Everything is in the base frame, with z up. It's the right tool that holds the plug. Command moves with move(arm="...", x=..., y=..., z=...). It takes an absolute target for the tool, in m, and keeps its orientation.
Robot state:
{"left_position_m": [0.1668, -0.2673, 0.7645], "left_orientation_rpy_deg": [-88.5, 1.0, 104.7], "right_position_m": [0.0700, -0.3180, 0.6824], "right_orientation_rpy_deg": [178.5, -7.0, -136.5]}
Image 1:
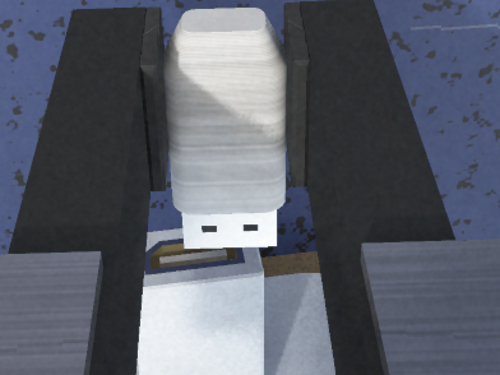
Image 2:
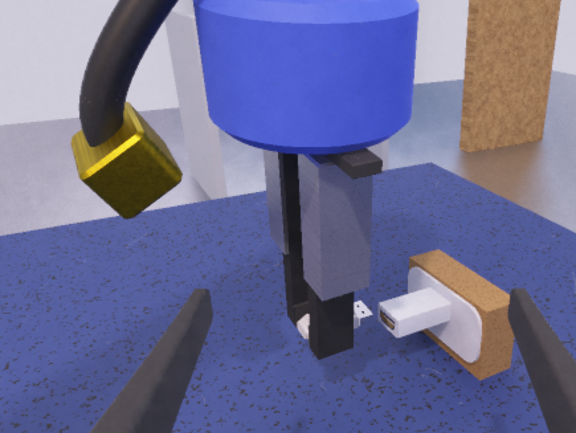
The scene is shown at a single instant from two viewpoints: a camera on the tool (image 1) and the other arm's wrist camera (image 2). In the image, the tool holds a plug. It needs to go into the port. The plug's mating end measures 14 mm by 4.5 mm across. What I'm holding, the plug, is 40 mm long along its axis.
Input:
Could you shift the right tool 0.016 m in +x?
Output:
move(arm="right", x=0.0860, y=-0.3180, z=0.6824)
